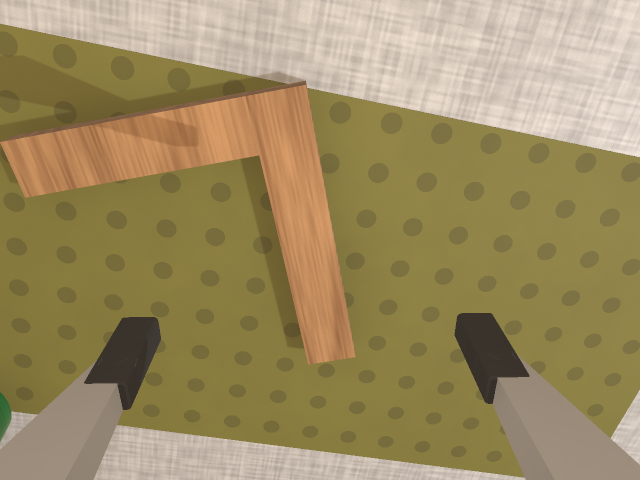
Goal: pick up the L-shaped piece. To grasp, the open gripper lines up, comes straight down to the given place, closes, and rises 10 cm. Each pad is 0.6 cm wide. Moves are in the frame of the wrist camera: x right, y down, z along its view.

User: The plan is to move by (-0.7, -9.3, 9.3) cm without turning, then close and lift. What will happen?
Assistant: A finger hits the L-shaped piece on the way in.
